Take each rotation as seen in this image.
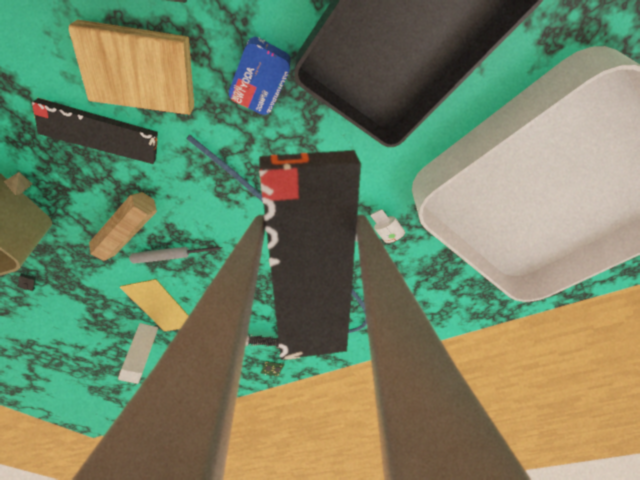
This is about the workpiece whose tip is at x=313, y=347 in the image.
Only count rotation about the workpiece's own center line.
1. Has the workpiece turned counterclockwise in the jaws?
yes
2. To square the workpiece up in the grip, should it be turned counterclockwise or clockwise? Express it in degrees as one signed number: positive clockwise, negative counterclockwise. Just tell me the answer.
8.3
